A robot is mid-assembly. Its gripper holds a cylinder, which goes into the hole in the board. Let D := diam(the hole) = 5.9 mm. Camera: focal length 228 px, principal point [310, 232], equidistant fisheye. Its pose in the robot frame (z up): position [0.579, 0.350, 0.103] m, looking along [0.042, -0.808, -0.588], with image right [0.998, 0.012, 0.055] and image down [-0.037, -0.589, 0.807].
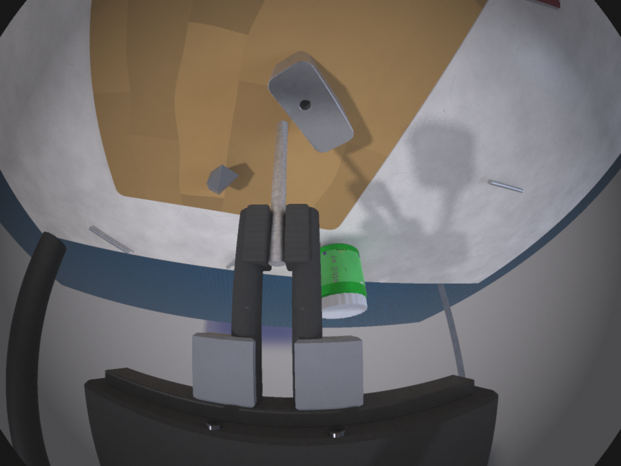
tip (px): [282, 124]
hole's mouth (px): [305, 105]
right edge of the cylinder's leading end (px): [288, 124]
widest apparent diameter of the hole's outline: 12 px
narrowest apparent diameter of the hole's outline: 10 px
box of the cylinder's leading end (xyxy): [277, 120, 288, 129]
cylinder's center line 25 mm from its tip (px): [280, 158]
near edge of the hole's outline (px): [305, 100]
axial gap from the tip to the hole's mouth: 4 mm

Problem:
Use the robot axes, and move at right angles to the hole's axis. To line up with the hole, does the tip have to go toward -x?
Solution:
no

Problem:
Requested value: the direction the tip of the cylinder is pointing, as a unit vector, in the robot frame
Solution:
[0.01, 0.14, -0.99]

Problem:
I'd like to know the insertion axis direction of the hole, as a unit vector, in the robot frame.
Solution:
[0.00, 0.00, -1.00]

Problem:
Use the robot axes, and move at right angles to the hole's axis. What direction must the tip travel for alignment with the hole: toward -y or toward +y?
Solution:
+y

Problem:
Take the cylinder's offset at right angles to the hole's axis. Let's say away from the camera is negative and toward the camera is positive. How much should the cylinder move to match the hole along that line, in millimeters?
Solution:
+9 mm

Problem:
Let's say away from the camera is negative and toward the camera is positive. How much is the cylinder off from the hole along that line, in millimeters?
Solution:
-9 mm

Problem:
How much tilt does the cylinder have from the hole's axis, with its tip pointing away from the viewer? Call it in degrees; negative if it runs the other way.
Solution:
-8
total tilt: 8°
